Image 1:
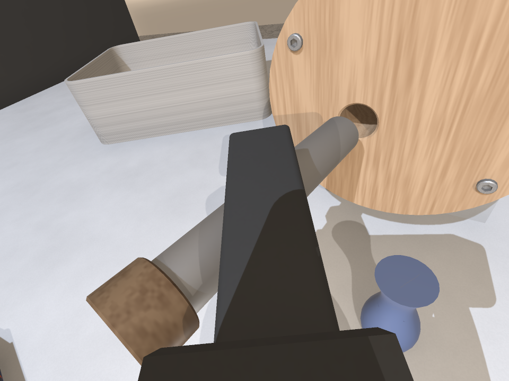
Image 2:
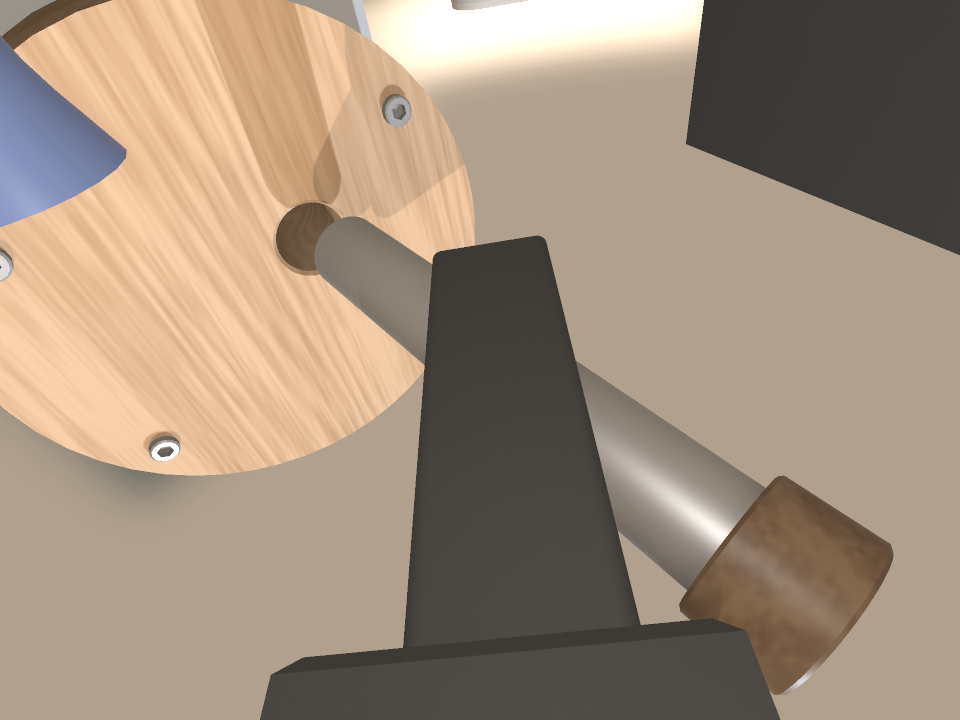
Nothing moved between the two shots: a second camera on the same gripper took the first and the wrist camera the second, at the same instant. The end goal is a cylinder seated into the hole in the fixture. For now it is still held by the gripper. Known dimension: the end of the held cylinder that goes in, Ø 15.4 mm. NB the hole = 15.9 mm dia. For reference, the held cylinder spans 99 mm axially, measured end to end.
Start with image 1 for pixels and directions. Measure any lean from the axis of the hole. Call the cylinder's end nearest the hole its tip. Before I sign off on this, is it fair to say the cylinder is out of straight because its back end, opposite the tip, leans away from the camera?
No
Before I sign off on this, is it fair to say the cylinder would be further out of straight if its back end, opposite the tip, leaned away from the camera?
No
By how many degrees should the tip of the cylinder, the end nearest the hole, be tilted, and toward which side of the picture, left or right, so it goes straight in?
8° to the left
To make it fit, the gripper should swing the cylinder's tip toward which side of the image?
Left
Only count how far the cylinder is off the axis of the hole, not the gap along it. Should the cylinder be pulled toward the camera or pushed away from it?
pulled
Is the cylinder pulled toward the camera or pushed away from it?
pushed
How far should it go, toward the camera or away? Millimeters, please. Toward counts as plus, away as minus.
+1.5 mm
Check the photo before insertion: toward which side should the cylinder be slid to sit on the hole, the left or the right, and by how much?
The right, 3.2 mm
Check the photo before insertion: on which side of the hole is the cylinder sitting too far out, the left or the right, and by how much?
The left, 3.2 mm
